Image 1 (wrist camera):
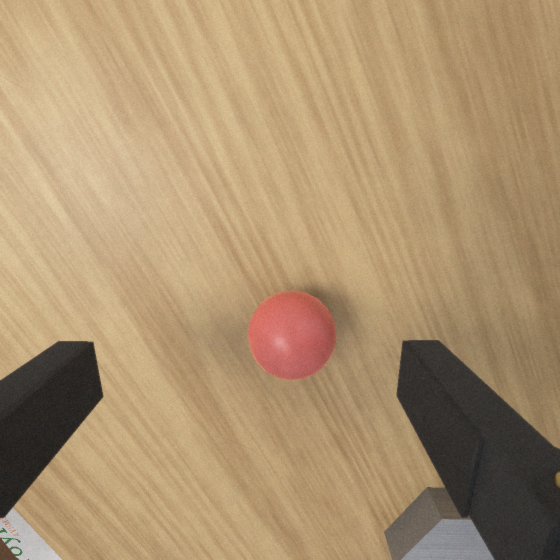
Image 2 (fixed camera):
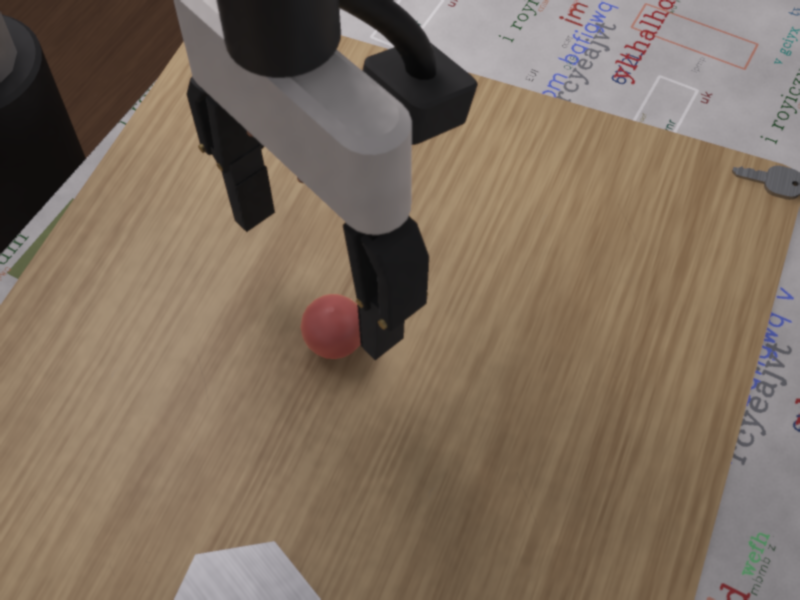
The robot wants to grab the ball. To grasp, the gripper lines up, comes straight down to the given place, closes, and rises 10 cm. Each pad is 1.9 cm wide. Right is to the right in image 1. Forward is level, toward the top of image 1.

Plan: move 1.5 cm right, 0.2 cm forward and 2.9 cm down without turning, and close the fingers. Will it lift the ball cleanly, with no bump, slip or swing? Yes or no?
Yes

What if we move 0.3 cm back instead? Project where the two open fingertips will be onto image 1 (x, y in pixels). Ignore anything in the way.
[100, 377] and [397, 376]

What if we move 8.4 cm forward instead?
[42, 50] and [436, 47]

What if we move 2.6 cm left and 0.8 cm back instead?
[19, 390] and [311, 390]
